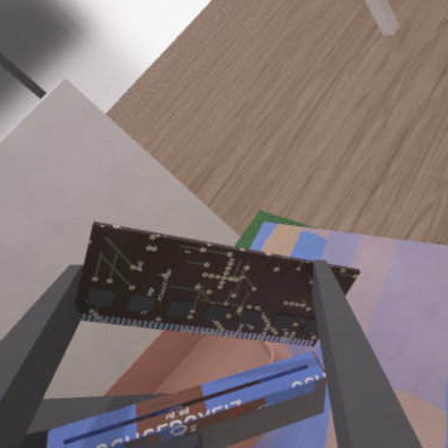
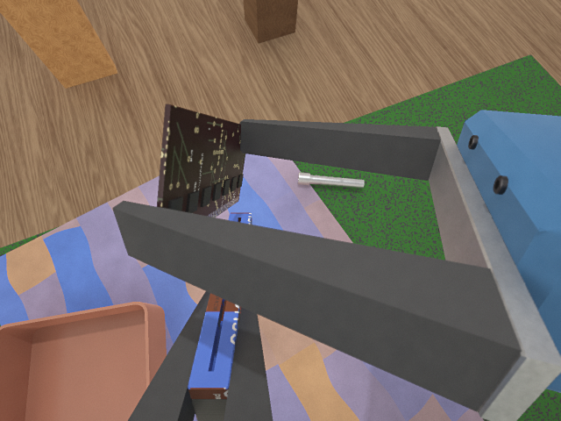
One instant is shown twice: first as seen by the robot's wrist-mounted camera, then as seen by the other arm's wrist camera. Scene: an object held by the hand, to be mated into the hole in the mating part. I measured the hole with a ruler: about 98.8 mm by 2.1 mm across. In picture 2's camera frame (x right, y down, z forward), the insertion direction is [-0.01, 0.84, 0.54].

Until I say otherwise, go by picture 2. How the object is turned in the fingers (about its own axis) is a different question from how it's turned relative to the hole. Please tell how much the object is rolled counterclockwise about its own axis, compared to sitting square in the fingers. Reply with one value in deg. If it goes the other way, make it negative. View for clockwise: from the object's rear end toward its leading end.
8

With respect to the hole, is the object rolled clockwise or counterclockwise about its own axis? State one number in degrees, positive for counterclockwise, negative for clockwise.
-9

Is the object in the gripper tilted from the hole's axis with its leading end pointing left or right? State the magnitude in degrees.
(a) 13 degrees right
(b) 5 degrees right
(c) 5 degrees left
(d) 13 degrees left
d

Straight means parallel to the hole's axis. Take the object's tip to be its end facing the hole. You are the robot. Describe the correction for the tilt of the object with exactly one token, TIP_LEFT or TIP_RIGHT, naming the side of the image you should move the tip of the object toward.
TIP_RIGHT

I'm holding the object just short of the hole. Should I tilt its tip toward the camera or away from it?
Away from the camera.

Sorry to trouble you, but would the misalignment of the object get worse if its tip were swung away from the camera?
No

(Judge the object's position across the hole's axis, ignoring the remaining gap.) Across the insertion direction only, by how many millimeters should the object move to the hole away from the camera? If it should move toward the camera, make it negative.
-7.8 mm

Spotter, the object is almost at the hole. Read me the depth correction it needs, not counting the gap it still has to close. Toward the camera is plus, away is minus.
+7.8 mm
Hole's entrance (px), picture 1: (196, 401)
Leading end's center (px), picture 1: (203, 333)
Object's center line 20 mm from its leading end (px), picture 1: (218, 298)
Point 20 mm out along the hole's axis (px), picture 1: (192, 366)
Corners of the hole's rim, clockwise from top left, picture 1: (70, 438), (302, 365), (304, 369), (69, 443)
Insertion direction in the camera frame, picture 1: [0.01, 0.91, 0.41]
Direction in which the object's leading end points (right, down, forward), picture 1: [-0.35, 0.83, 0.43]
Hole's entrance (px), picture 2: (229, 273)
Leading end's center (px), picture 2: (210, 220)
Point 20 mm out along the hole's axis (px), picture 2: (226, 241)
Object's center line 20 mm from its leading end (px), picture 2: (215, 177)
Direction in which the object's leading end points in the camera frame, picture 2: [-0.17, 0.96, 0.23]
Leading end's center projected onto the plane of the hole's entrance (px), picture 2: (216, 264)
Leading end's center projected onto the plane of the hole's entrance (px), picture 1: (207, 380)

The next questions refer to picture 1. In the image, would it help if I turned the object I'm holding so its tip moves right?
Yes

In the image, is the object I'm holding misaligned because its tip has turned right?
No
